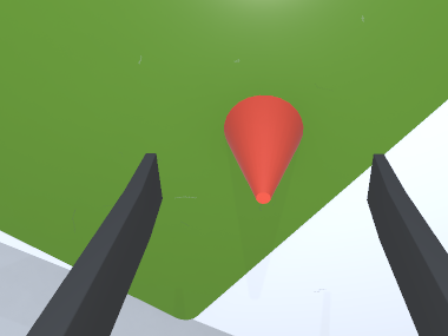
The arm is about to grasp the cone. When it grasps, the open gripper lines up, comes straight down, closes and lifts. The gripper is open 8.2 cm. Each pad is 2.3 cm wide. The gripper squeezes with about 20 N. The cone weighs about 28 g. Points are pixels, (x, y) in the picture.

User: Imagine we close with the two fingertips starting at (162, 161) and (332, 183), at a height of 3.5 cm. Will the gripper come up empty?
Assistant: No
